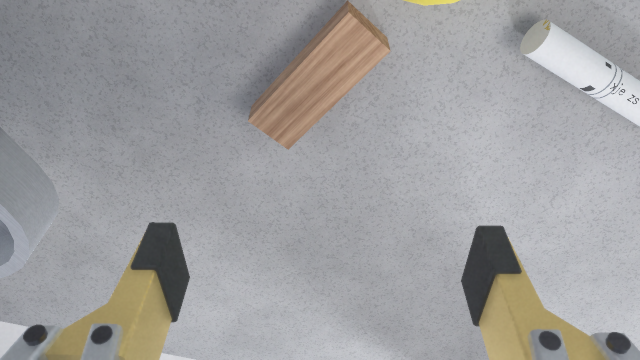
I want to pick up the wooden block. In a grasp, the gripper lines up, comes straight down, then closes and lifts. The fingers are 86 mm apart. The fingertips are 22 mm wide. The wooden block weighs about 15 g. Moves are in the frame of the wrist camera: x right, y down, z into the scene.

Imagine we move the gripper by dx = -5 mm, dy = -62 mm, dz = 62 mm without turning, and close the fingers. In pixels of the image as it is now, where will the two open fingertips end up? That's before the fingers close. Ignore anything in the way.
(212, 87) and (410, 88)

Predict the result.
The fingers miss it, and close on air.

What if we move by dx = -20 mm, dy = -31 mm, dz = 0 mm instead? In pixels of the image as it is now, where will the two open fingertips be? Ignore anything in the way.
(118, 149) and (401, 152)

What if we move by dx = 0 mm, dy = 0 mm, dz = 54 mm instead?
(221, 231) and (427, 233)

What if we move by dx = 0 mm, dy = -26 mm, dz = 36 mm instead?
(210, 169) and (438, 171)
